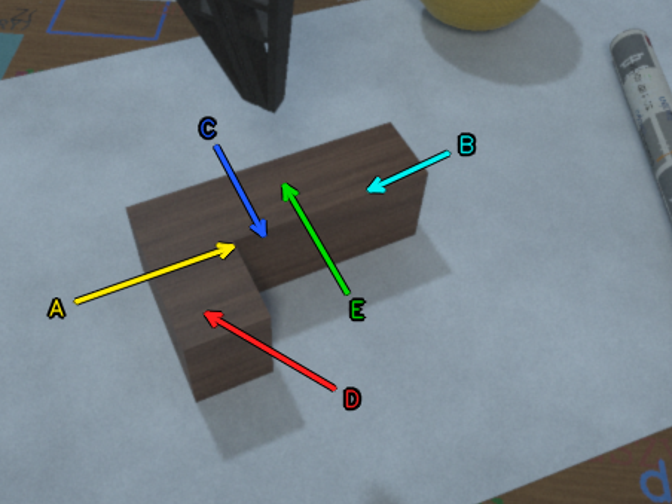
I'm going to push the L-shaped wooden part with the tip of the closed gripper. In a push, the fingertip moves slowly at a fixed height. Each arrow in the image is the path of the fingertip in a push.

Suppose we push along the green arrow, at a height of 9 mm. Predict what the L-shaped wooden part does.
It slides, and turns counterclockwise by about 40° (seen from above).
